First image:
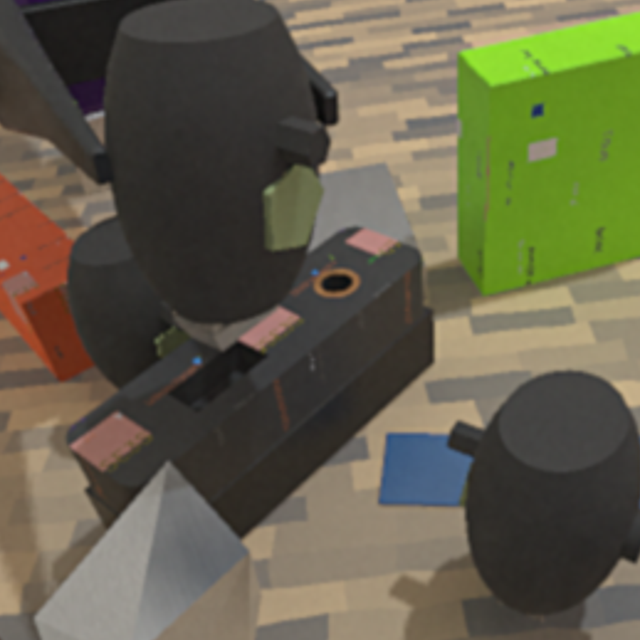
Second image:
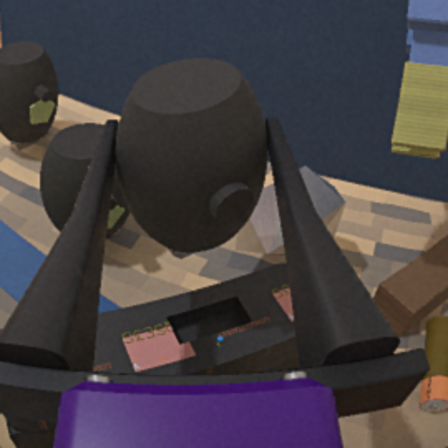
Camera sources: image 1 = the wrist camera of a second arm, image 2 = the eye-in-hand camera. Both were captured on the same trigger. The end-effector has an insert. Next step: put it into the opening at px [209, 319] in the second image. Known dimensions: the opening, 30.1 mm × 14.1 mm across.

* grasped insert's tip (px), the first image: (235, 323)
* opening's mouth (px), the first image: (218, 374)
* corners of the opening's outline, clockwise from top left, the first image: (166, 393), (238, 338), (269, 355), (197, 412)
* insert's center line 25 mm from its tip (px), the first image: (225, 235)
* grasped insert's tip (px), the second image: (201, 238)
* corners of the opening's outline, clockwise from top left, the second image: (165, 316), (236, 296), (252, 321), (179, 344)
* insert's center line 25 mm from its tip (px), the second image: (196, 193)
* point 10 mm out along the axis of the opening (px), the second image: (211, 306)
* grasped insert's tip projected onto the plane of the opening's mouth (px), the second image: (195, 283)
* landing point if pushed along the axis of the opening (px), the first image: (257, 404)
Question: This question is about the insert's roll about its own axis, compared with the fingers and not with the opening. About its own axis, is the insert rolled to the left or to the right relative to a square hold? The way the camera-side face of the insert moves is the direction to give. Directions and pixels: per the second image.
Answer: right
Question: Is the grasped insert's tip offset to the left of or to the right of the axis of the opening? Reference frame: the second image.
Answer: left
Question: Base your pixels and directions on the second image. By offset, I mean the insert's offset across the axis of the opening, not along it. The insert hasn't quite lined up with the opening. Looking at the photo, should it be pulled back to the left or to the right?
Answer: It should be pulled back to the right.
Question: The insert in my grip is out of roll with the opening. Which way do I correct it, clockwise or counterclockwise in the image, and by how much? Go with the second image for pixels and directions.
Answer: Clockwise, by 6.8°.
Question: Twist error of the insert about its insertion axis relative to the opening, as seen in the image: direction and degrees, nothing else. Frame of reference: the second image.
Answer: counterclockwise 6.8°
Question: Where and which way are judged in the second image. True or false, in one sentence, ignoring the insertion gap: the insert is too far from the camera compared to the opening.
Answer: True, it is too far from the camera.
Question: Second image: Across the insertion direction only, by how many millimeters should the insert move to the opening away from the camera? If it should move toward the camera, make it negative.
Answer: -17.9 mm
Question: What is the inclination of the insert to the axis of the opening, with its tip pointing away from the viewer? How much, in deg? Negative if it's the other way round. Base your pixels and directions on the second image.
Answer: 2.2
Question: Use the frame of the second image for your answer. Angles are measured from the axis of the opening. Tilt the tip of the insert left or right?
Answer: Left
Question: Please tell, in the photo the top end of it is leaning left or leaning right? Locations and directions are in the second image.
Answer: left
